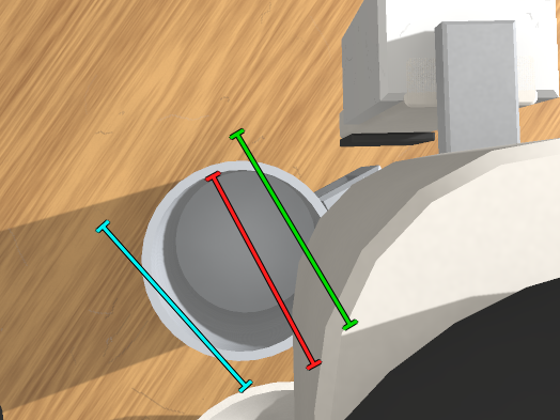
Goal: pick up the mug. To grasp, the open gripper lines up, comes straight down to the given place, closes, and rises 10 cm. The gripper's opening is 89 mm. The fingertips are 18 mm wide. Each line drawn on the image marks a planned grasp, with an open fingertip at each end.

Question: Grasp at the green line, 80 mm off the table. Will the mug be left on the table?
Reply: No
